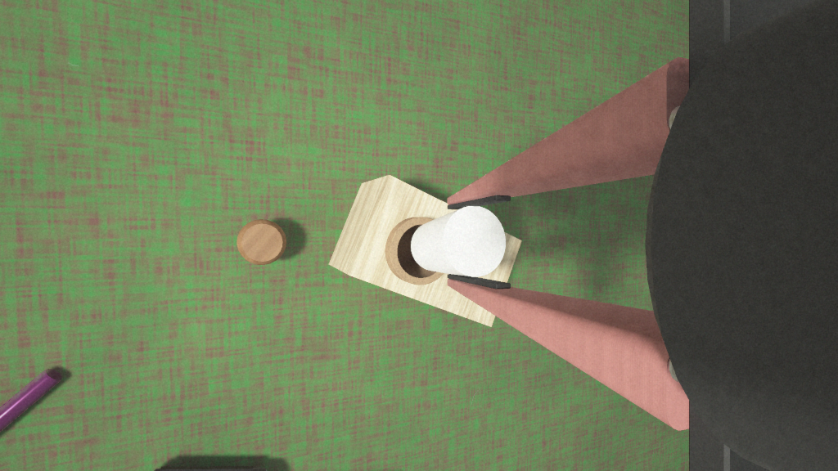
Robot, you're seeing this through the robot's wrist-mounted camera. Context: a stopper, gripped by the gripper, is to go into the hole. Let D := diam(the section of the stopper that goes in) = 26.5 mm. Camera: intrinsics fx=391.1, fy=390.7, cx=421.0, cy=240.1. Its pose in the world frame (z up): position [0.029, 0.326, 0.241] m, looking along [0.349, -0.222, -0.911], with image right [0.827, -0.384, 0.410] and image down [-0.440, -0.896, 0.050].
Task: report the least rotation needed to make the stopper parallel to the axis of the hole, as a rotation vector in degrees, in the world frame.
[7, -1, 0]
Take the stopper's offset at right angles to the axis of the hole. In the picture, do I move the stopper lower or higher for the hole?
Move it lower in the picture.
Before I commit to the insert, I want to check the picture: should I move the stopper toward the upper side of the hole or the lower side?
Move it toward the lower side in the picture.
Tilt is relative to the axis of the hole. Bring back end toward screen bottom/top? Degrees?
Toward screen bottom, 6°
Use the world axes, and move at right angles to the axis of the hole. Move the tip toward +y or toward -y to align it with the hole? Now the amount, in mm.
-y, 1.8 mm
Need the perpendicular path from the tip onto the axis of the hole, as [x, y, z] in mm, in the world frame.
[-3.2, -1.8, 0.0]
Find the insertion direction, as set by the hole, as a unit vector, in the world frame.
[0.00, 0.00, -1.00]
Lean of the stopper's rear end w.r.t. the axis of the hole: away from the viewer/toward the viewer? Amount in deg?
toward, 3°
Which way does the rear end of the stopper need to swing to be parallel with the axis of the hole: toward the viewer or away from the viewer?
away
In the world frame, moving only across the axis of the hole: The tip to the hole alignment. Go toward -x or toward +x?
-x
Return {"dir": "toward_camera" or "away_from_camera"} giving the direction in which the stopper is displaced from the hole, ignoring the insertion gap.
{"dir": "away_from_camera"}
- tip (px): (433, 246)
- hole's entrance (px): (422, 251)
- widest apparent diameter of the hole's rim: 54 px
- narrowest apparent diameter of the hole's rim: 49 px
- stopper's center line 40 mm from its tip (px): (474, 241)
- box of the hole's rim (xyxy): [397, 224, 446, 277]
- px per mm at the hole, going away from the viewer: 1.8
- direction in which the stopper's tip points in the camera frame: [-0.37, 0.06, 0.93]
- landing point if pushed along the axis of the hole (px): (426, 245)
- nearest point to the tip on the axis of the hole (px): (429, 252)
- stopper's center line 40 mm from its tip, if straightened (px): (478, 252)
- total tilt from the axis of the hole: 7°
